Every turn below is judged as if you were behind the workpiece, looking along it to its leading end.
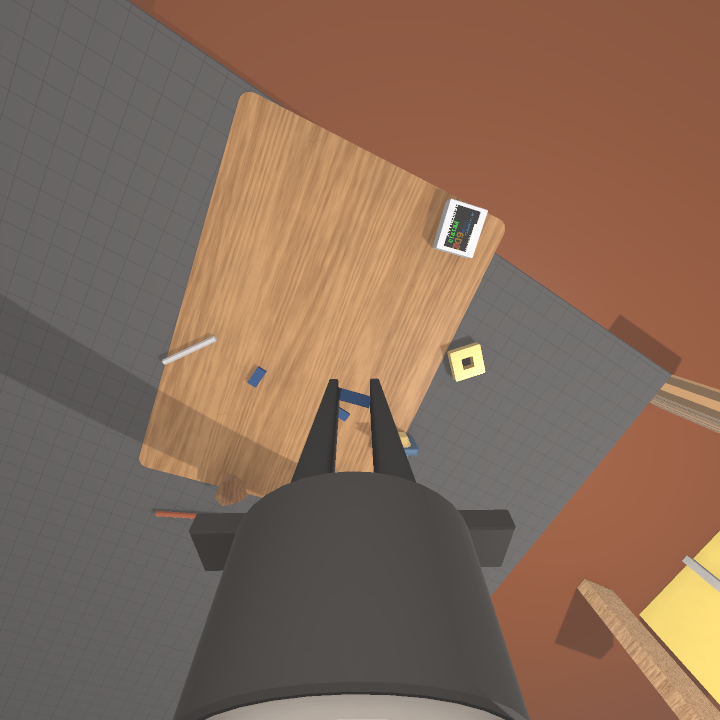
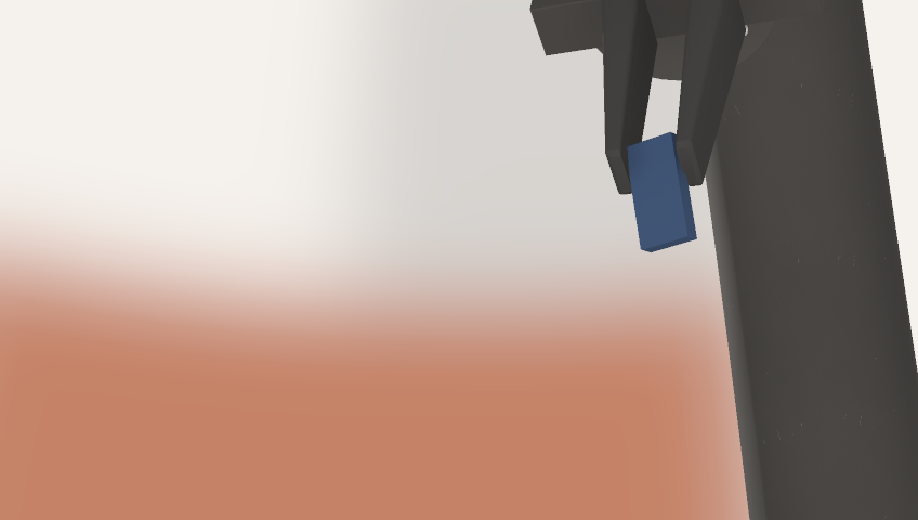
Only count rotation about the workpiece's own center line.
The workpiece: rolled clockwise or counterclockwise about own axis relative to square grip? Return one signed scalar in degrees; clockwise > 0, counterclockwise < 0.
16
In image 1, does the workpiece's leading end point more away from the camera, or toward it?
Away
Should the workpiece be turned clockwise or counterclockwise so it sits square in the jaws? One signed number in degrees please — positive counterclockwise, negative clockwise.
16
